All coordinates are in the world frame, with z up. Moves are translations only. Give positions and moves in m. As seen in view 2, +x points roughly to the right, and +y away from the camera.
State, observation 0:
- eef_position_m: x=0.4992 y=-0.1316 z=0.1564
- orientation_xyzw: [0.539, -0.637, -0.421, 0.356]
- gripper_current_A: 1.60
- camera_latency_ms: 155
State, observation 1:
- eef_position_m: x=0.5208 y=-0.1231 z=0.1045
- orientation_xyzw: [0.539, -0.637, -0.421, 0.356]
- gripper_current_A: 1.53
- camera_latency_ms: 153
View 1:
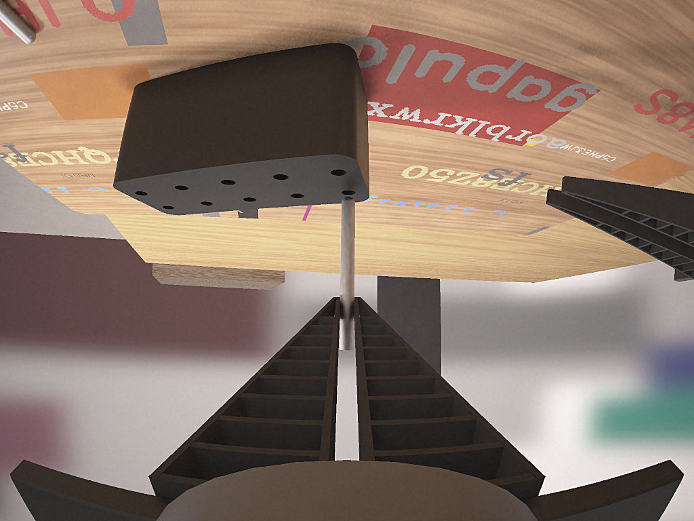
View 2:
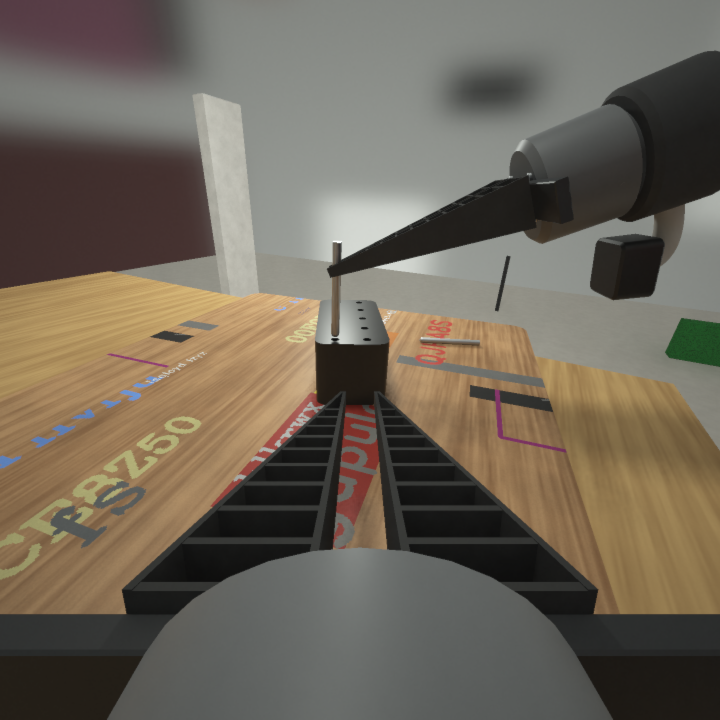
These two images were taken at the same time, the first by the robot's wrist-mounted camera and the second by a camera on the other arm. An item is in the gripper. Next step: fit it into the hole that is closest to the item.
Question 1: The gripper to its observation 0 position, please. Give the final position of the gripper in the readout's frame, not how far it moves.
x=0.4992 y=-0.1316 z=0.1564
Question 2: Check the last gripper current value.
1.53 A
